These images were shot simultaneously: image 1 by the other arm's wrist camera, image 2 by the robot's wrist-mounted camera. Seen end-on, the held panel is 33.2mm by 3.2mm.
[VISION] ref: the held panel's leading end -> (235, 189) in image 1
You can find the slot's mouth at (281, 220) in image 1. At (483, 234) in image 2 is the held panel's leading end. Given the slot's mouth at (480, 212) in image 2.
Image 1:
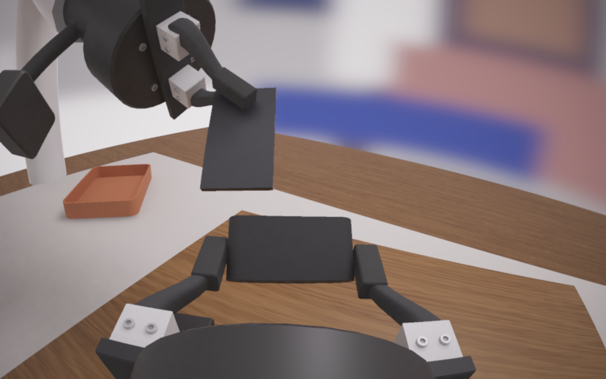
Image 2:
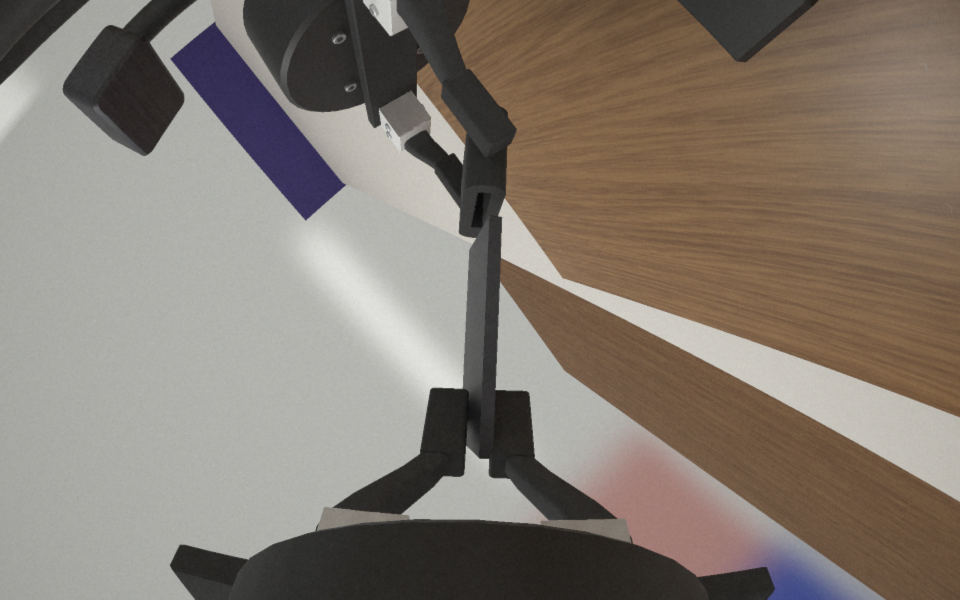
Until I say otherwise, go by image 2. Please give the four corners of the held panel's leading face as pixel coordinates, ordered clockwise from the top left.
(489, 215), (502, 216), (479, 249), (469, 249)
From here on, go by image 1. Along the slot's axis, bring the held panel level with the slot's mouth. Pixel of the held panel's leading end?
(233, 218)
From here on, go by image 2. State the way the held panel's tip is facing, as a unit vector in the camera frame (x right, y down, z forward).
[0.04, -0.99, 0.16]
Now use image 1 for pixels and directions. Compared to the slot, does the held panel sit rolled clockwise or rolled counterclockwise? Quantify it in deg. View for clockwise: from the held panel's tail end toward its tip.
clockwise, 5 deg
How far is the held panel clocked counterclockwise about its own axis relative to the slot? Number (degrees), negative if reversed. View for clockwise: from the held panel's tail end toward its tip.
-5
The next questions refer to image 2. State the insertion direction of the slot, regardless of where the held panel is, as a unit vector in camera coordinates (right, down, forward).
[0.04, -0.99, 0.16]
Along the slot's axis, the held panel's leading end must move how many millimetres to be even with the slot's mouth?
13.6 mm
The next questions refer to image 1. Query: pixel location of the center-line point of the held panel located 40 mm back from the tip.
(242, 116)
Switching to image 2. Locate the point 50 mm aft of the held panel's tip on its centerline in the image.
(475, 420)
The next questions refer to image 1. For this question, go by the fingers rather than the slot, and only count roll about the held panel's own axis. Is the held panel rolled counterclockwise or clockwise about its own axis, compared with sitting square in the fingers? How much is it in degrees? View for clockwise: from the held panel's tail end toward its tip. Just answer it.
clockwise, 10 deg
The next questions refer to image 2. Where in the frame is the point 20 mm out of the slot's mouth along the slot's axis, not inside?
(477, 272)
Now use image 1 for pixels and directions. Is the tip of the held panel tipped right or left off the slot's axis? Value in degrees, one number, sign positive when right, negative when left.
0
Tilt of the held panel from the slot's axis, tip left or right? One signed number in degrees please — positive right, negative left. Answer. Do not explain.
0
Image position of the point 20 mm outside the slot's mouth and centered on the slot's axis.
(282, 177)
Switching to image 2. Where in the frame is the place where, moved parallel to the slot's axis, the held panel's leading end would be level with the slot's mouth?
(485, 188)
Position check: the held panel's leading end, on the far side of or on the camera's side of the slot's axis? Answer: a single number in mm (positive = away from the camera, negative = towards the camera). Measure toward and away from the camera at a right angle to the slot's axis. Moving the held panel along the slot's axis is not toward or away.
-20.6
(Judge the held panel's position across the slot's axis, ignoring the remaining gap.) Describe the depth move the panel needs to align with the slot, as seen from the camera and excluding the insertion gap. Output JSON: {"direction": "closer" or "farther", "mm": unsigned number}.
{"direction": "farther", "mm": 20.6}
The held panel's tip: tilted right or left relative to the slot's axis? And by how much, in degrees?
0 deg
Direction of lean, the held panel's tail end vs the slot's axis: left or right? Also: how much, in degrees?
0 deg
